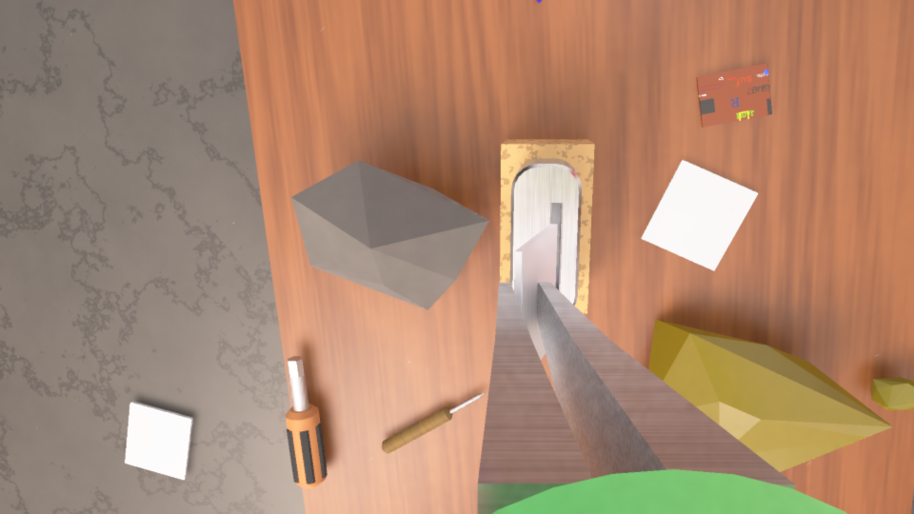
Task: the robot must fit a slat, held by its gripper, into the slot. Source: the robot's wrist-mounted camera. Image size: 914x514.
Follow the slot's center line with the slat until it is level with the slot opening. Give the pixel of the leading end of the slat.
(551, 250)
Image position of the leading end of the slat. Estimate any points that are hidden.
(552, 282)
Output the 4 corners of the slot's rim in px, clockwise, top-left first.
(551, 204), (561, 204), (558, 303), (549, 302)
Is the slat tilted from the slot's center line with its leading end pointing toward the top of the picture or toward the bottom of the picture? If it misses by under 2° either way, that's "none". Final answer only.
none
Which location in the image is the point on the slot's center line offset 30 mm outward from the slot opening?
(556, 273)
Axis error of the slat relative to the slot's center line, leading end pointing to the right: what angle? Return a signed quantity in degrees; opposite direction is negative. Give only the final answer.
+13.0
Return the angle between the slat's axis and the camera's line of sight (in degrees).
19.5
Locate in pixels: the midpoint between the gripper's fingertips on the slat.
(523, 299)
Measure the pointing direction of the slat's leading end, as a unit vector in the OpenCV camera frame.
[0.36, -0.22, 0.91]
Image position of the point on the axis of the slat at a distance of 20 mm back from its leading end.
(538, 299)
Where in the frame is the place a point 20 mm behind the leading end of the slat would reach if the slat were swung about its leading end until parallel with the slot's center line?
(553, 300)
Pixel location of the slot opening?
(555, 254)
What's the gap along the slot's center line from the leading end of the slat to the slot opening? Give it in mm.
Hard to tell when looking along the axis: roughly 30 to 58 mm. A side view would settle it.
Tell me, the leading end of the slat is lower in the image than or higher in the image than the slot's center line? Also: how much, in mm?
1.9 mm higher
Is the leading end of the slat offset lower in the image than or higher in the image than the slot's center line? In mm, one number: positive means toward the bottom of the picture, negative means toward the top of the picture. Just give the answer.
-1.9
